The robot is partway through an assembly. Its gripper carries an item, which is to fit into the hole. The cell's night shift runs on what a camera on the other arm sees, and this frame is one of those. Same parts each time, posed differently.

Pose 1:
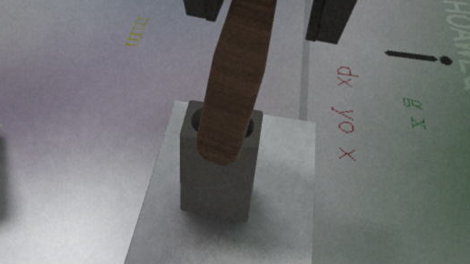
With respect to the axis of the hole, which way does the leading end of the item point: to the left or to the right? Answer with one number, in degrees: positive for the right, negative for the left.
-7
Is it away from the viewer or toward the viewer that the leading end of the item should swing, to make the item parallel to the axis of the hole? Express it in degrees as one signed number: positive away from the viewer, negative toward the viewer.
0
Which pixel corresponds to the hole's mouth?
[222, 123]
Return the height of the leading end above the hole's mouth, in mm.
4.5 mm

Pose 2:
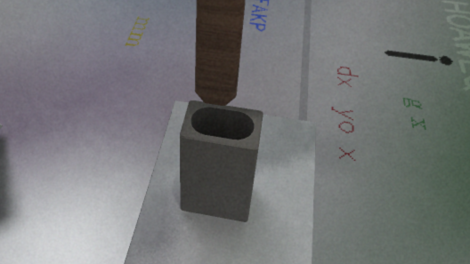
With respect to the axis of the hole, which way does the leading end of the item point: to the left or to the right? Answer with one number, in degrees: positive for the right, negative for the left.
0
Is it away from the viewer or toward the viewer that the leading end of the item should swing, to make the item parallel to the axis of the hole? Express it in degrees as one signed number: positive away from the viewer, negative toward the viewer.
0
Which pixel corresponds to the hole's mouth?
[222, 123]
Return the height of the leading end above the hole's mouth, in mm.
8.5 mm

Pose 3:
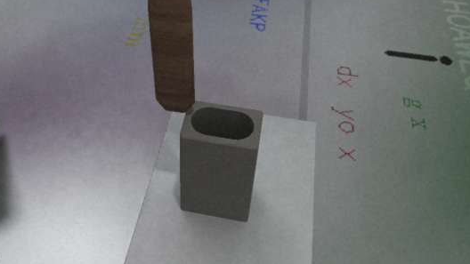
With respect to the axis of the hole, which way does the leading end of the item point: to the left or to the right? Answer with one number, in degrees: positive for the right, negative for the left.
2
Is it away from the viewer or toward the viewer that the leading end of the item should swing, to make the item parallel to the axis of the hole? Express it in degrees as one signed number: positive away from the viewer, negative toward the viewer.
5
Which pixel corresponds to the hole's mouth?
[222, 123]
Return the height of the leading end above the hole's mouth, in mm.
0.8 mm

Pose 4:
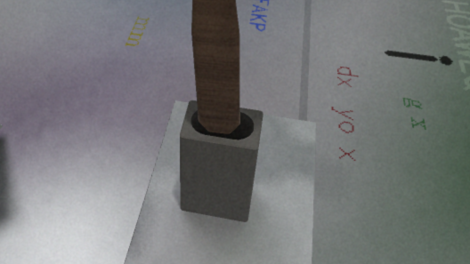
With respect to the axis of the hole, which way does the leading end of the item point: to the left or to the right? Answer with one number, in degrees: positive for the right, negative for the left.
4
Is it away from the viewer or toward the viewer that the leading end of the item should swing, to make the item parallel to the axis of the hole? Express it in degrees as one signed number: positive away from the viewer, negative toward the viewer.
1
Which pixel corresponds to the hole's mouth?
[222, 123]
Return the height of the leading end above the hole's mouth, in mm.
1.7 mm

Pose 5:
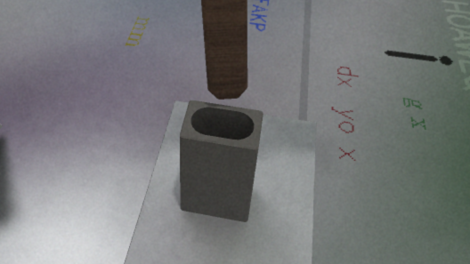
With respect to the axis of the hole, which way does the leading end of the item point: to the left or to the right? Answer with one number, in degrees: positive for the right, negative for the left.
5
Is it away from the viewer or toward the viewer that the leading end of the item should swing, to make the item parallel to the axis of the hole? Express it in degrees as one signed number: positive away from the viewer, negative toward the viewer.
1
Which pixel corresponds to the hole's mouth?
[222, 123]
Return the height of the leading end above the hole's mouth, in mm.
4.0 mm

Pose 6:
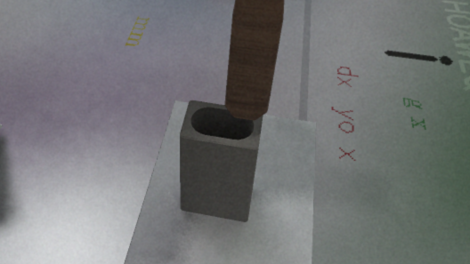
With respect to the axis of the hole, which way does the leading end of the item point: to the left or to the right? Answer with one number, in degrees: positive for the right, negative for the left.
-1
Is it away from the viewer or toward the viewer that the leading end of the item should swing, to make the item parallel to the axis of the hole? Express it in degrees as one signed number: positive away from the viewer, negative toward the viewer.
-1
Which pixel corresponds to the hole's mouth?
[222, 123]
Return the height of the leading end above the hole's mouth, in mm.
8.1 mm

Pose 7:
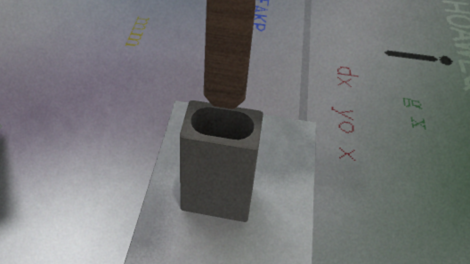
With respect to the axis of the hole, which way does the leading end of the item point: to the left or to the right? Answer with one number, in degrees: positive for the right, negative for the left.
0
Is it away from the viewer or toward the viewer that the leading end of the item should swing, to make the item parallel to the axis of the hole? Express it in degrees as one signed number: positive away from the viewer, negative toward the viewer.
0
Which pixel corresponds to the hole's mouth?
[222, 123]
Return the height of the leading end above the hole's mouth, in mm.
8.3 mm
